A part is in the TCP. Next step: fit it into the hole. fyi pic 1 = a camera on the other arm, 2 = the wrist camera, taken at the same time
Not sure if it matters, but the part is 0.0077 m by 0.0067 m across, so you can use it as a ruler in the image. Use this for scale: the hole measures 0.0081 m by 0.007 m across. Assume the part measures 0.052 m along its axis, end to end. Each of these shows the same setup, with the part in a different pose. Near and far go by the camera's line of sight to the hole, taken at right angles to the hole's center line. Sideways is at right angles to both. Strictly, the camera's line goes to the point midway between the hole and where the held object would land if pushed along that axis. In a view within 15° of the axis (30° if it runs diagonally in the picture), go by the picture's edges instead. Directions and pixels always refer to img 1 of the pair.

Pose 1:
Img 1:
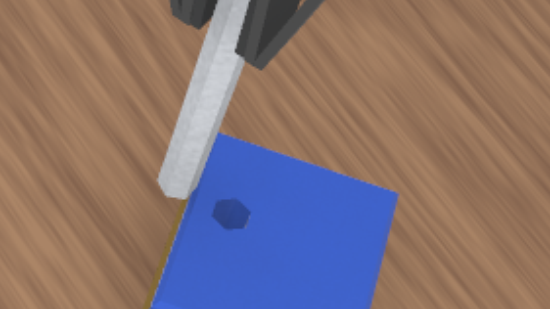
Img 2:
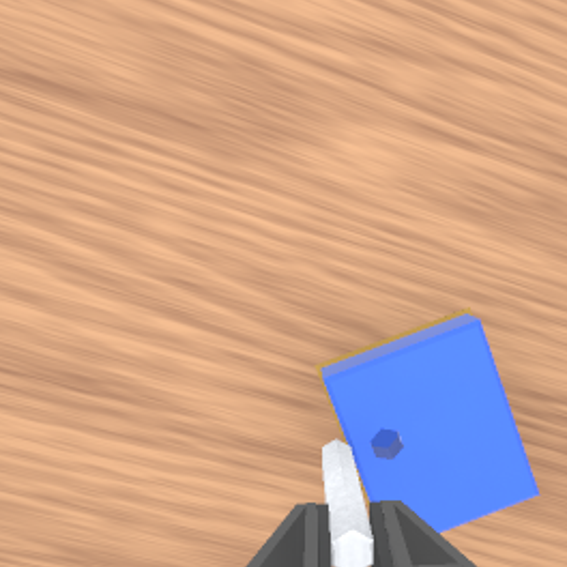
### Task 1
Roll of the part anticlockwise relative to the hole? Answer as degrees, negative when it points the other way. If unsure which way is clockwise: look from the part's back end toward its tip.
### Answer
-19
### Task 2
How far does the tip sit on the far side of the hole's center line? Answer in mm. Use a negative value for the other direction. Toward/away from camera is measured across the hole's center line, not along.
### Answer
1.7
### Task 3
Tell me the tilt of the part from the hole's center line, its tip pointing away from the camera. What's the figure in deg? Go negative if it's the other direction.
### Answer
0
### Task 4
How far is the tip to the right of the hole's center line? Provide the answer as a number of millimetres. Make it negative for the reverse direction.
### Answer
-11.9
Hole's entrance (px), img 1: (231, 214)

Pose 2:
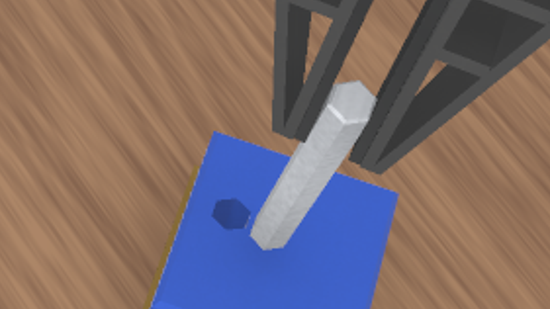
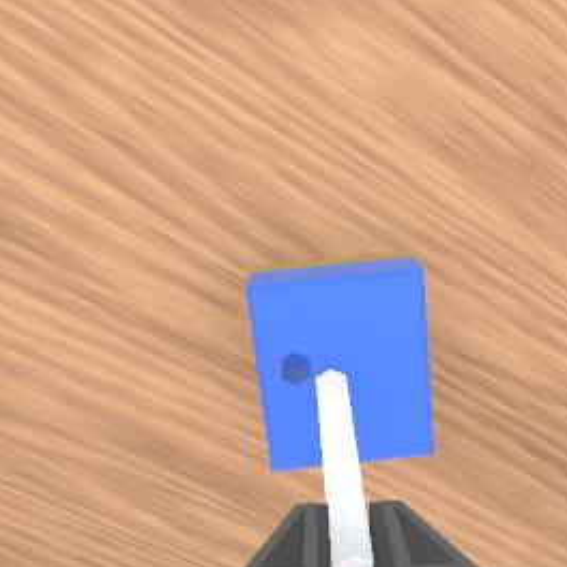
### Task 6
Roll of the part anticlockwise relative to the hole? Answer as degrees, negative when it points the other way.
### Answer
0
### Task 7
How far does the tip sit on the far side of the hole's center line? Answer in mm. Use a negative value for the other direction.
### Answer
-2.4
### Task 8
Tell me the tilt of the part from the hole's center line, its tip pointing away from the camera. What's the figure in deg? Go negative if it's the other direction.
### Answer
15
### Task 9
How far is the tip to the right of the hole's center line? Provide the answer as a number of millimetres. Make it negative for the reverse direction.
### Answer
8.0
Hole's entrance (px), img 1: (231, 214)

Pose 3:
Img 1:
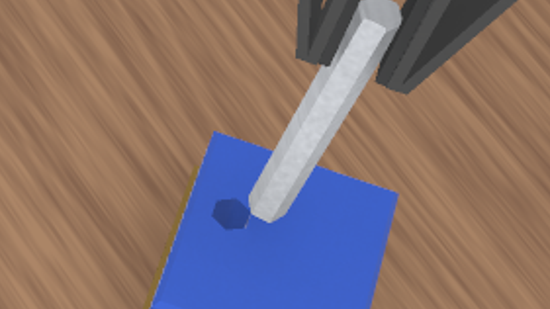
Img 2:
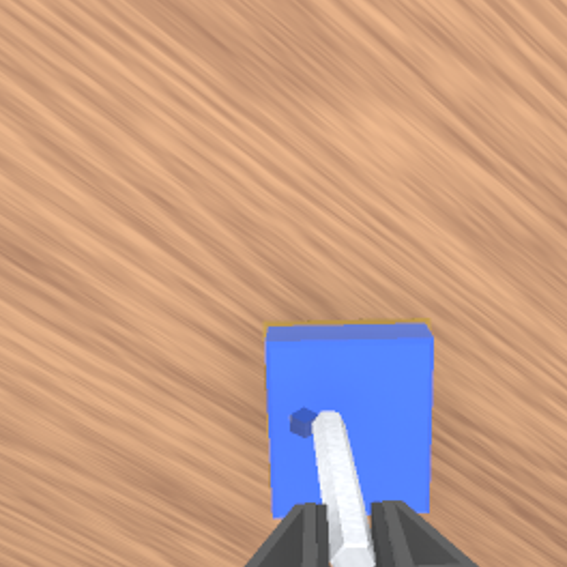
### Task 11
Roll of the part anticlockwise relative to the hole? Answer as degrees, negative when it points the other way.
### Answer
24
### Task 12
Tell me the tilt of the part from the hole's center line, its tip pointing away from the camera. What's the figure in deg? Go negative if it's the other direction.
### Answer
1
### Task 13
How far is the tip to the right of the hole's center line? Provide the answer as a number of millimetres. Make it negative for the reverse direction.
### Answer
5.4
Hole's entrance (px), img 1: (231, 214)
